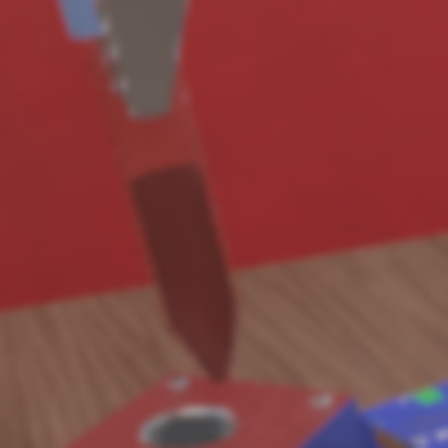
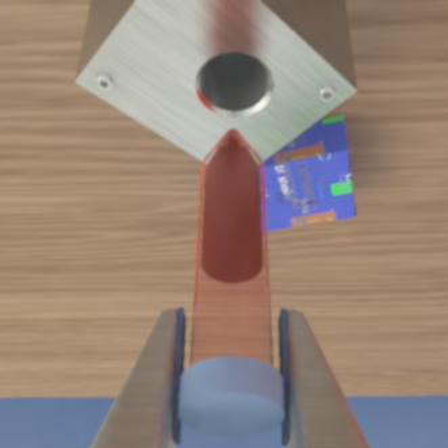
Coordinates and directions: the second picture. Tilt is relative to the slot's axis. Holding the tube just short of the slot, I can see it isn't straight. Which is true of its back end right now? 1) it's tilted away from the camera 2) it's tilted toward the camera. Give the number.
2
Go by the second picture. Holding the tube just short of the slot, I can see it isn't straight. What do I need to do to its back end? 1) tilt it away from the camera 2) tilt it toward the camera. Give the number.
1
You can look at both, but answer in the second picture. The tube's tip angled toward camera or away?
away
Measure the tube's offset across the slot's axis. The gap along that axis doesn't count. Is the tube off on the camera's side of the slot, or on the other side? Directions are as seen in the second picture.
the other side
